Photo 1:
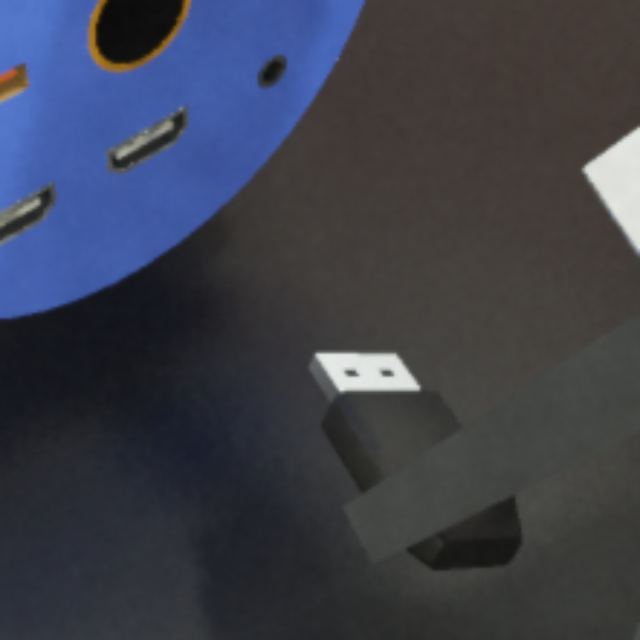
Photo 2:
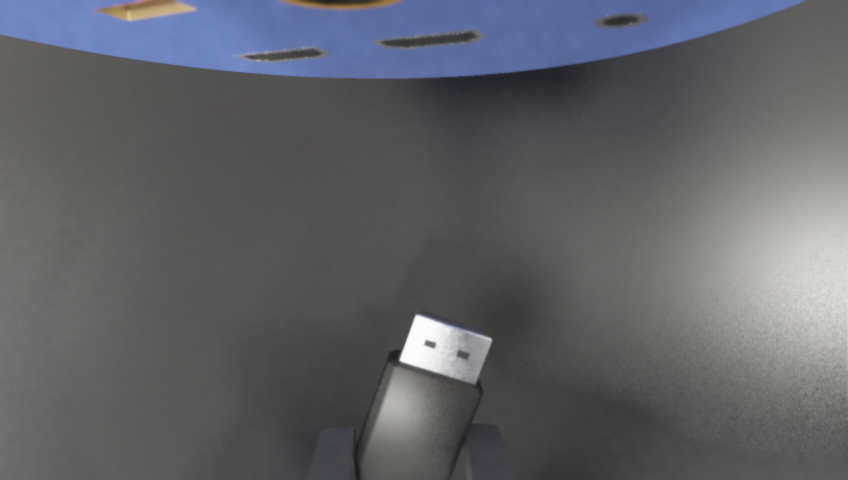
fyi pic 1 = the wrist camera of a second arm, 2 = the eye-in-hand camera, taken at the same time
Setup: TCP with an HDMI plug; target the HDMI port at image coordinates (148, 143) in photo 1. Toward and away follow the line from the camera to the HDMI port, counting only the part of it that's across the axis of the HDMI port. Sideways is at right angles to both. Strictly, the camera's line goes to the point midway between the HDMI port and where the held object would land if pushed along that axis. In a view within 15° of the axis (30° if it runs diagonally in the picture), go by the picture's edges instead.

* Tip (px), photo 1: (349, 364)
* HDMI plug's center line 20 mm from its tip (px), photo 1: (418, 466)
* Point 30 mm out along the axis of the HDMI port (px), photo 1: (274, 252)
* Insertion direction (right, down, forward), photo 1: [-0.60, -0.52, 0.61]
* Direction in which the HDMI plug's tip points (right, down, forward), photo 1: [-0.32, -0.52, 0.79]
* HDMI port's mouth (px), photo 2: (430, 40)
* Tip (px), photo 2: (453, 323)
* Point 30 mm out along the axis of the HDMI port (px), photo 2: (428, 242)
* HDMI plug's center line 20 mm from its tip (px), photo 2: (416, 423)
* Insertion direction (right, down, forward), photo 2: [0.01, -0.99, -0.13]
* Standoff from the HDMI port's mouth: 46 mm
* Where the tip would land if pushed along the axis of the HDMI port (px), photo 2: (457, 55)
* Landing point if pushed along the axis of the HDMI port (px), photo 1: (153, 188)
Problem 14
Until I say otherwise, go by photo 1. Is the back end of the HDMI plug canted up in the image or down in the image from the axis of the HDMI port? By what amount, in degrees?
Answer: 11° down
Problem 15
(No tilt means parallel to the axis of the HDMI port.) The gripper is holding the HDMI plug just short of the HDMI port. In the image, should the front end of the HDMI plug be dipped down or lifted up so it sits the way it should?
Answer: down
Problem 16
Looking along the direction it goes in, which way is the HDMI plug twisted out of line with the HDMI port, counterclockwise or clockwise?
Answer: It's twisted 26° clockwise out of line.
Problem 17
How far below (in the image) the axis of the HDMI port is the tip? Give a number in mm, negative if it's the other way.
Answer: 5
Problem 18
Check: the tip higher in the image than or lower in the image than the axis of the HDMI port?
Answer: Lower
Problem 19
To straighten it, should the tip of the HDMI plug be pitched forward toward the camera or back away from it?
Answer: The tip should be pitched forward toward the camera.
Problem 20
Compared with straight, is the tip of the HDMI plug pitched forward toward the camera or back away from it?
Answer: The tip is pitched back away from the camera.
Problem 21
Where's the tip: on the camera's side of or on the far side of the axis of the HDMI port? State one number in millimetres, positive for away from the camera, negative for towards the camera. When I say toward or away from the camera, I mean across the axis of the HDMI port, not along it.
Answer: 10
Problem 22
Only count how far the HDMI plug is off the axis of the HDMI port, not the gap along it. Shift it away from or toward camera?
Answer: Toward
